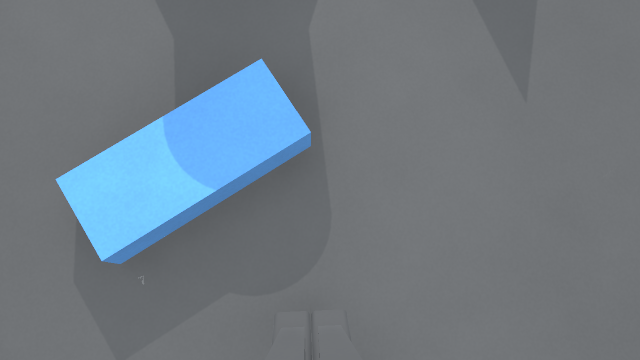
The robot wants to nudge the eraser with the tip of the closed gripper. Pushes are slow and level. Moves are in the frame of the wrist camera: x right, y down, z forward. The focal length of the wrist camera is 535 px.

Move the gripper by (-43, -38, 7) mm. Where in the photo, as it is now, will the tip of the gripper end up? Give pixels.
(138, 163)

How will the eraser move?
It slides, and turns clockwise by about 35° (seen from above).

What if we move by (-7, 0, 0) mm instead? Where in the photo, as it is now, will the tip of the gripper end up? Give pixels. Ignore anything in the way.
(282, 324)
